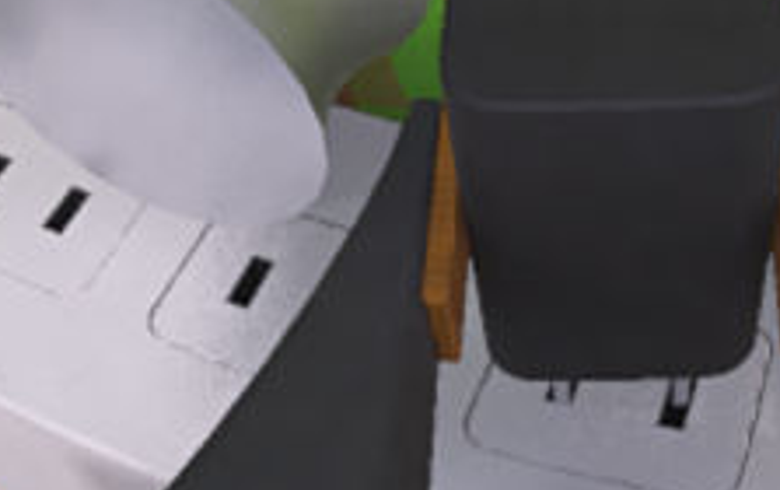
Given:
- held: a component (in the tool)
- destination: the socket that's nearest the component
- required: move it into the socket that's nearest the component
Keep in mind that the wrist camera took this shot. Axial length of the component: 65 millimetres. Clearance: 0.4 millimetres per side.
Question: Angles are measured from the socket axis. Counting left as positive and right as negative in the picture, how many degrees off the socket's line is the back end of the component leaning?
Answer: 3°

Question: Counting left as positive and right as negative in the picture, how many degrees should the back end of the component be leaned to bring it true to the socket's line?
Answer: -3°

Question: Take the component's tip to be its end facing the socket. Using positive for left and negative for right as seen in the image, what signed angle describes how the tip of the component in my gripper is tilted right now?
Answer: -3°

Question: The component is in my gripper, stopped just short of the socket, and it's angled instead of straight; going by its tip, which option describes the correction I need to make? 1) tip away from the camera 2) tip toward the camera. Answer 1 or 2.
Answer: 2

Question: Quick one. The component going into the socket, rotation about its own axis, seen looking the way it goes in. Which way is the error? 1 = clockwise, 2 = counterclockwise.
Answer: 2

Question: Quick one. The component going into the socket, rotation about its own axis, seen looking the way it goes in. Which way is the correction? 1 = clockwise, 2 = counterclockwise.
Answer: 1
